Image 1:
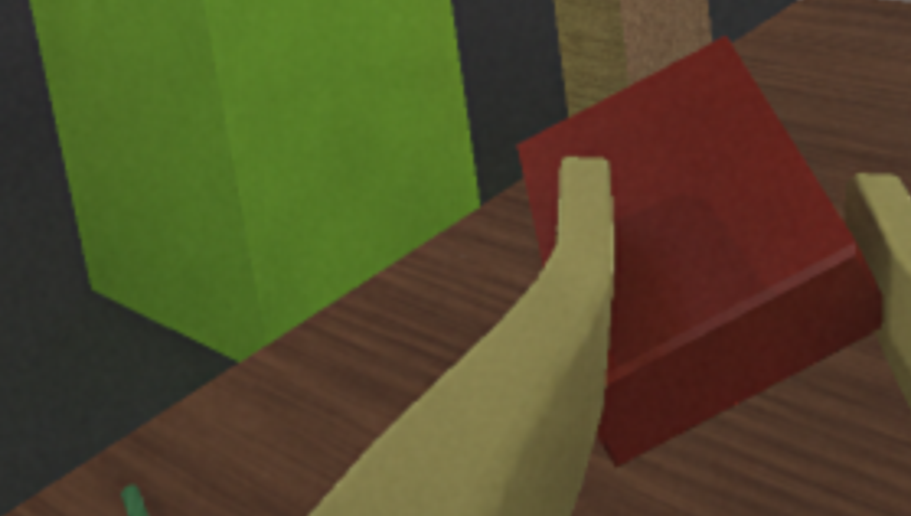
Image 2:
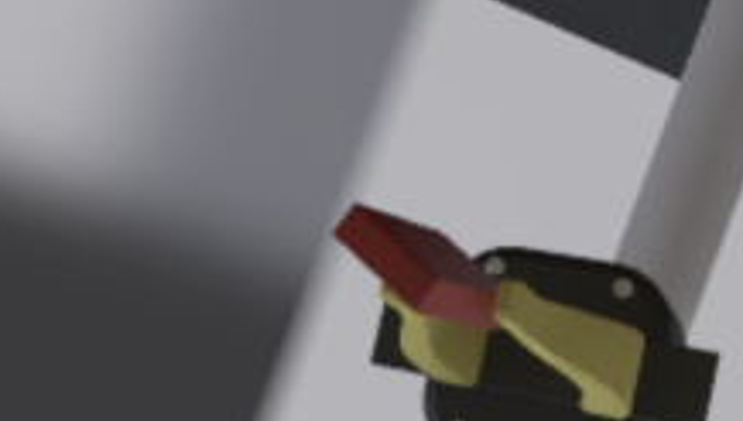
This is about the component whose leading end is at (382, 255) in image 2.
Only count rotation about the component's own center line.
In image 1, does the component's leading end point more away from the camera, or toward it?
Away
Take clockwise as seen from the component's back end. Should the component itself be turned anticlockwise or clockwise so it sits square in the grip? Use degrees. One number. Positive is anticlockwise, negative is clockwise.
-29.8
